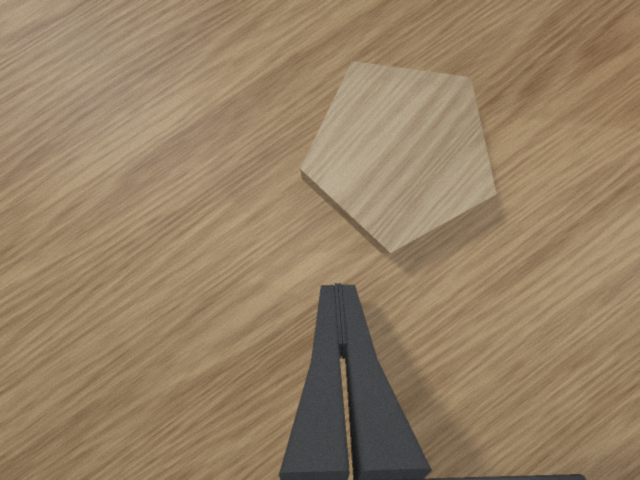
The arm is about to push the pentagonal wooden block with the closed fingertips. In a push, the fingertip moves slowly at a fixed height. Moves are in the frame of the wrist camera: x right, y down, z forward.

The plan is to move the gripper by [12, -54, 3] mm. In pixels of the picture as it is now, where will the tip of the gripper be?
[363, 168]

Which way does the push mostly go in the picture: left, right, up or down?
up

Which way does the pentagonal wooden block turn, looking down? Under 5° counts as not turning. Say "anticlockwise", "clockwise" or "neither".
clockwise

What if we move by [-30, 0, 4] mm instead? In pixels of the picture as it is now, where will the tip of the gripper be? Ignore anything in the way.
[268, 290]

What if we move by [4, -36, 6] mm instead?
[345, 208]

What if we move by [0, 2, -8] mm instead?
[338, 299]

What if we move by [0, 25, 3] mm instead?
[336, 347]

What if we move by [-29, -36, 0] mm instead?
[270, 207]
